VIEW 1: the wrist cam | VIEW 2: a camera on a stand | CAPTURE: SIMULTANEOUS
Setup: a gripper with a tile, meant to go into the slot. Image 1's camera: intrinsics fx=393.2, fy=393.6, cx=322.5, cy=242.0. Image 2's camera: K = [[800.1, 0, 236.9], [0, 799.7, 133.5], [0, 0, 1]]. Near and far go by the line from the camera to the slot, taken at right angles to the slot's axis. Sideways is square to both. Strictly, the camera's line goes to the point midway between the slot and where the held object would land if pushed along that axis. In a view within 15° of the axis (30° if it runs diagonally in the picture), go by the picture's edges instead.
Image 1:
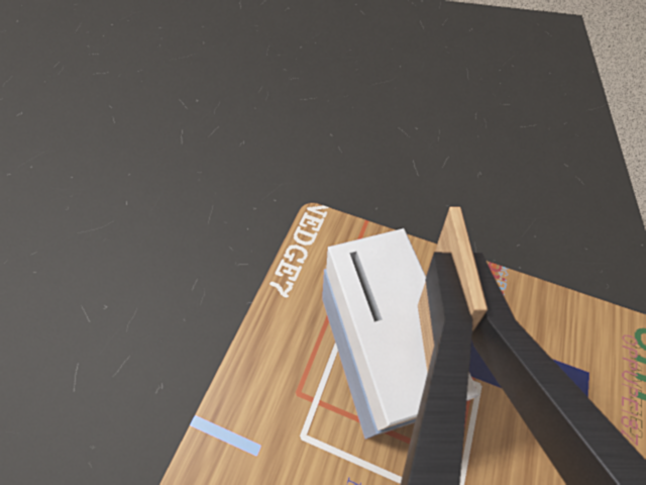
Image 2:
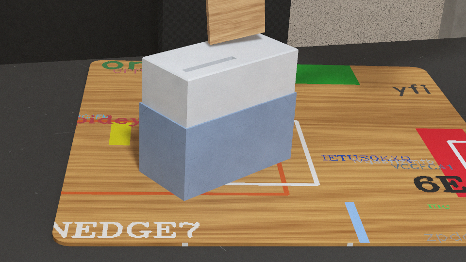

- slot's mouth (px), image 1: (365, 284)
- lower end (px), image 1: (426, 343)
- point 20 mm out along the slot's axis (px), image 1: (370, 266)
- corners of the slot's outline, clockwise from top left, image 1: (349, 252), (356, 250), (382, 319), (374, 322)
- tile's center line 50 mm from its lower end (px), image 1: (452, 284)
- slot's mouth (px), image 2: (209, 64)
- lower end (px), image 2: (236, 37)
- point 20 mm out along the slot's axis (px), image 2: (211, 29)
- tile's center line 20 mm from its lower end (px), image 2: (235, 6)
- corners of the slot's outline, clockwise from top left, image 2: (181, 69), (231, 56), (236, 58), (186, 72)
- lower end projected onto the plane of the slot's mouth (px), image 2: (236, 43)
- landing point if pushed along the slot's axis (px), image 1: (424, 345)
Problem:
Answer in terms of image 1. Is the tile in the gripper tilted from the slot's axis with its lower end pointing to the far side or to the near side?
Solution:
near side
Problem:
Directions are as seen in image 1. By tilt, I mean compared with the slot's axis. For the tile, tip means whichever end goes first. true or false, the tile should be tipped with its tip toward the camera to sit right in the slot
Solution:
false
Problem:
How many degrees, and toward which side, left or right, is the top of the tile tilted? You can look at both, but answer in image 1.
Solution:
7 degrees, left
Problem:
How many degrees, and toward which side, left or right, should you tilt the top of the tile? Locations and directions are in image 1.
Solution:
7 degrees, right
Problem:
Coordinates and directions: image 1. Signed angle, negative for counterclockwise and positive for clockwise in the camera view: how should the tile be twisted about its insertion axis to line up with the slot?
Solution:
-17°
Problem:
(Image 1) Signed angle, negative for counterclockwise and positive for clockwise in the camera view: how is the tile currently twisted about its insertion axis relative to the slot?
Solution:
17°
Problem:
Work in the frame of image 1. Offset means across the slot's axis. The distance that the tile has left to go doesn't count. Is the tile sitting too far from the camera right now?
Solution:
No
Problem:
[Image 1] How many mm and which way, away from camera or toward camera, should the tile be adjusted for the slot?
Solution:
12 mm away from the camera.
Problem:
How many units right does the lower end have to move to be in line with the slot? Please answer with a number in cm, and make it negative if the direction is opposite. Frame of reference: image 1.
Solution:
-3.6
